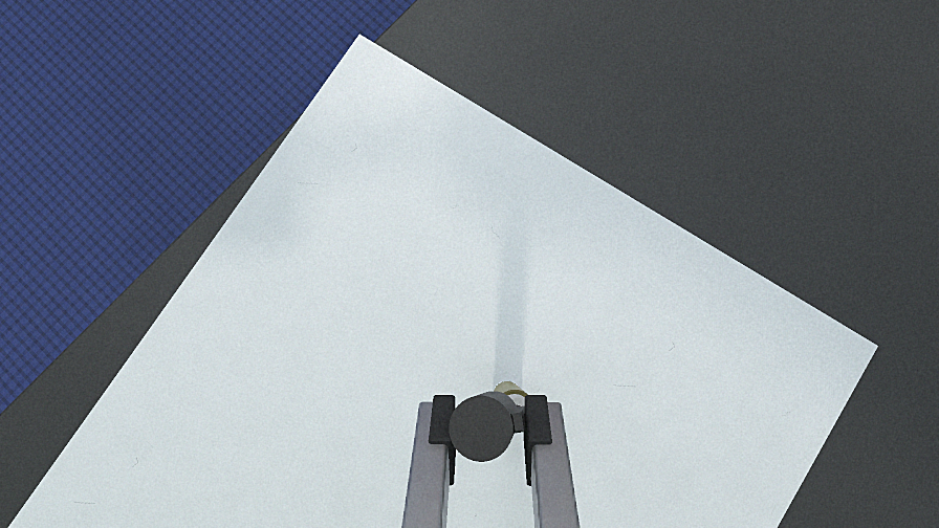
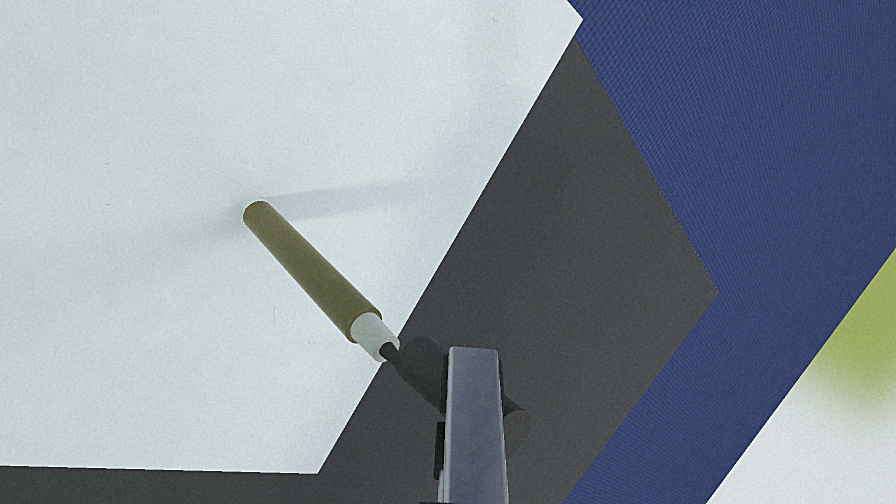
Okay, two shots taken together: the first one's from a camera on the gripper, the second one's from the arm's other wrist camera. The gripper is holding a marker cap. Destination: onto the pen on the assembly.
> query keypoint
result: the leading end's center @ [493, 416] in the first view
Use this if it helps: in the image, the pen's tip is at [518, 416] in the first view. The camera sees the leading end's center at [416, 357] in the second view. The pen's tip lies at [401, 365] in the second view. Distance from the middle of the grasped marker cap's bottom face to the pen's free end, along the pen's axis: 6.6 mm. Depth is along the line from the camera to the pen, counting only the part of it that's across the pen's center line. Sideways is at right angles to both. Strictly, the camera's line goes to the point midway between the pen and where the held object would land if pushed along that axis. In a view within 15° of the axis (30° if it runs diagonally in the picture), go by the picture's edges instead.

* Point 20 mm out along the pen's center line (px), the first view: [521, 422]
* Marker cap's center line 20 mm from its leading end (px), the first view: [488, 421]
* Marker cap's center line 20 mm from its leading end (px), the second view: [457, 393]
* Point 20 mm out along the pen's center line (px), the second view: [439, 404]
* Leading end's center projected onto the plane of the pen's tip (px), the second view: [404, 345]
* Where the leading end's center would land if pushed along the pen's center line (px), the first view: [493, 414]
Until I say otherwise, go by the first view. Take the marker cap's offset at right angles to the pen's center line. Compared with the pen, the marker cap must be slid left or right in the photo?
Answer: Right
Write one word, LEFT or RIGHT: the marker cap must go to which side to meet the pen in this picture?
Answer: RIGHT
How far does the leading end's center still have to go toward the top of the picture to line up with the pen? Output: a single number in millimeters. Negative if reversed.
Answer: 0
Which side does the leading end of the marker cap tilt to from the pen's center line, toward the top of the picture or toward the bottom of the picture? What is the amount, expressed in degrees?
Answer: 1 degree down
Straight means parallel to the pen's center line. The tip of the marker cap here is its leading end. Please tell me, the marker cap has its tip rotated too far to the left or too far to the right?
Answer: Too far to the right.
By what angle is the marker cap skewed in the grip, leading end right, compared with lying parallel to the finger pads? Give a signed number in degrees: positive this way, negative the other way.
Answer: 4
